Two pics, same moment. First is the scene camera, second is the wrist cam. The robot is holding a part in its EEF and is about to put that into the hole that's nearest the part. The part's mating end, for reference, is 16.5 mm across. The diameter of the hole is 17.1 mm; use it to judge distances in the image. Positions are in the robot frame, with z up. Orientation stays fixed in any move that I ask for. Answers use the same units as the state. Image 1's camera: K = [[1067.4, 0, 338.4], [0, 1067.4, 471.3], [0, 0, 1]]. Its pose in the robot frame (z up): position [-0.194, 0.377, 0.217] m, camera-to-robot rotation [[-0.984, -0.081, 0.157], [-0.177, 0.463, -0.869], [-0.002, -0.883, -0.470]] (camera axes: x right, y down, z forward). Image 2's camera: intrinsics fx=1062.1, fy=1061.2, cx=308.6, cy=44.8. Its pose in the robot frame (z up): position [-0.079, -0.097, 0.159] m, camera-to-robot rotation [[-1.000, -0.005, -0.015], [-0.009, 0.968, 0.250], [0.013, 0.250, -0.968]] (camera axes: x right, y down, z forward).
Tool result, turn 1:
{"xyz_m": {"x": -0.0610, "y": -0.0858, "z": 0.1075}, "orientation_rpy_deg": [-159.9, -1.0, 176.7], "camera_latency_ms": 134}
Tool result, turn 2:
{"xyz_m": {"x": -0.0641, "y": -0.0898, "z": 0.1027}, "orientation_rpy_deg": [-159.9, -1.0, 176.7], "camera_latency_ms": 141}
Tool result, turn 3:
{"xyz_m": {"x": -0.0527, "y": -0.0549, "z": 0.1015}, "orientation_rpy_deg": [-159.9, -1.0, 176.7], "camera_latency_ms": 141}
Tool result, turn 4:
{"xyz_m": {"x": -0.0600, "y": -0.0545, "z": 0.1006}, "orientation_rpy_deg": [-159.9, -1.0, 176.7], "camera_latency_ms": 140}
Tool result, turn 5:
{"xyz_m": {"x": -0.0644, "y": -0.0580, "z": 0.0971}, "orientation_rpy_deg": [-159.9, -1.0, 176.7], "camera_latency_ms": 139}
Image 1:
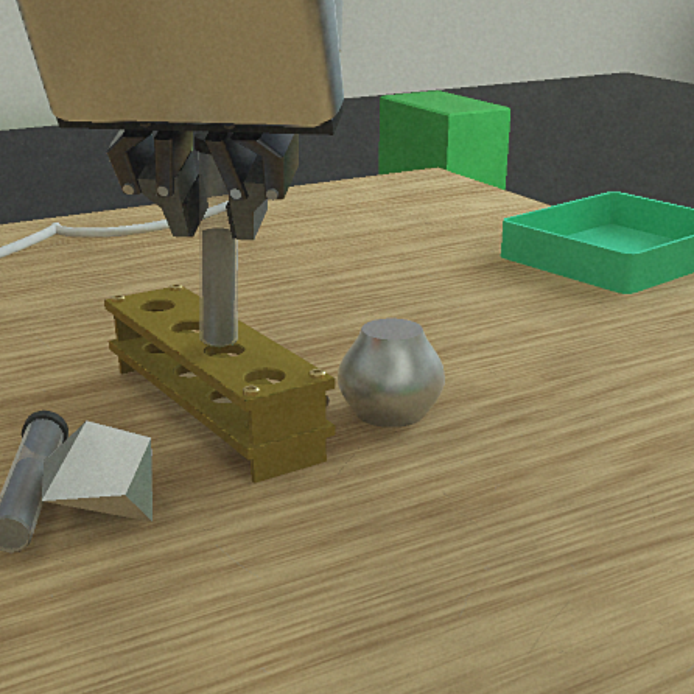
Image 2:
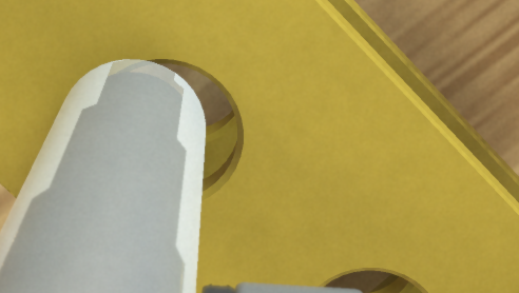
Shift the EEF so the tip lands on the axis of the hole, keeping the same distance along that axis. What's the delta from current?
{"x": -0.0031, "y": 0.0022, "z": 0.0000}
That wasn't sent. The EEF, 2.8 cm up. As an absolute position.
{"x": -0.0644, "y": -0.0580, "z": 0.1251}
